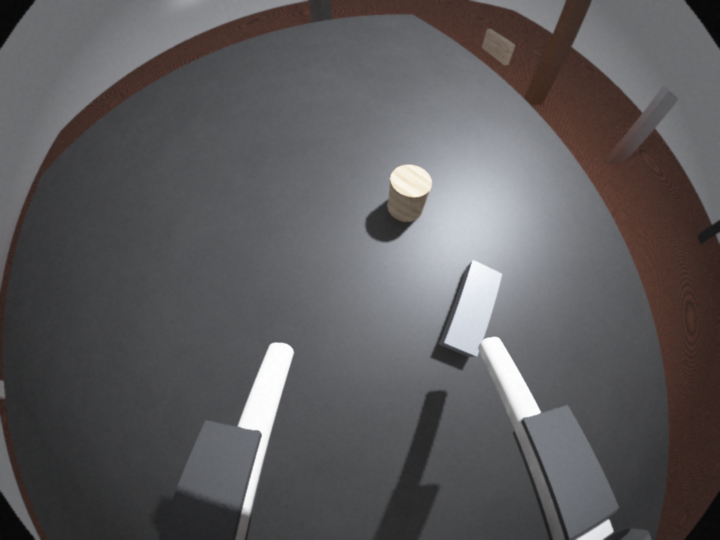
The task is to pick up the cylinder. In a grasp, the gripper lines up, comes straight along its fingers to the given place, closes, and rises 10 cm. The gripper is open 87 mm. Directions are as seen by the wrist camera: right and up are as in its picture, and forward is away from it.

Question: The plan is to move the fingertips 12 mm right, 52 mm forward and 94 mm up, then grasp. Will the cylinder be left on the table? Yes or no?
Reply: No

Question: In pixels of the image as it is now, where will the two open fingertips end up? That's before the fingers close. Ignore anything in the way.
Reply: (332, 183) and (459, 184)

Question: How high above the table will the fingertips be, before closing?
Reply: 19 mm

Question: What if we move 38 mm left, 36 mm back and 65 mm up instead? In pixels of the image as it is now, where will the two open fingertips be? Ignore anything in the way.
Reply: (176, 195) and (417, 176)

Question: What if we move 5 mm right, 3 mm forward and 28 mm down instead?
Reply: (308, 400) and (478, 393)
